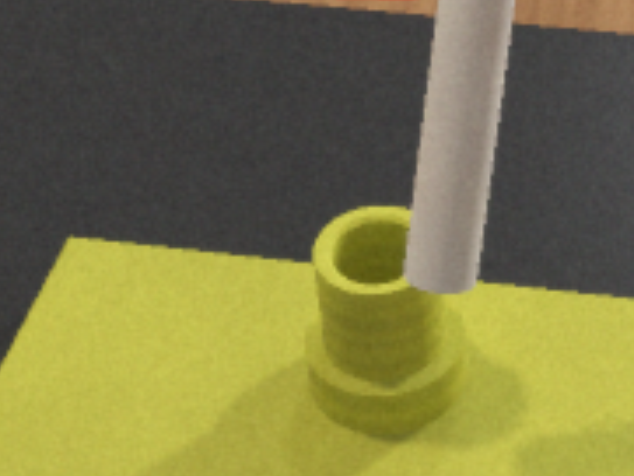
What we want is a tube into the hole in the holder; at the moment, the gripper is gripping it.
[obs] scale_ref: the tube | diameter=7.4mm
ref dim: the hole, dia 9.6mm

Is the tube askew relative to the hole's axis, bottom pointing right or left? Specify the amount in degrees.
11 deg left

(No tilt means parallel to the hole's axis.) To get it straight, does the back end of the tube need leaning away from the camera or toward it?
Toward the camera

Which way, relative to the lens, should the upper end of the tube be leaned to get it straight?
Toward the lens

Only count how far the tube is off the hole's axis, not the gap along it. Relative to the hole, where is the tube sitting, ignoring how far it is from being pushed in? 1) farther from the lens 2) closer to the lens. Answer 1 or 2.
2

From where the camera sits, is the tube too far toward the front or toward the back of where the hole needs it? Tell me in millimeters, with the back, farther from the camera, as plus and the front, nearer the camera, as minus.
-8.6 mm
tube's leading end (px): (439, 278)
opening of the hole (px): (376, 248)
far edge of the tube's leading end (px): (435, 262)
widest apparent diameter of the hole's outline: 92 px
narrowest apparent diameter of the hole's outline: 63 px
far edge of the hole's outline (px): (374, 218)
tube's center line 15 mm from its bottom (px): (458, 138)
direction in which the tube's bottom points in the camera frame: [-0.14, 0.96, 0.23]
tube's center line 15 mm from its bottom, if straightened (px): (431, 164)
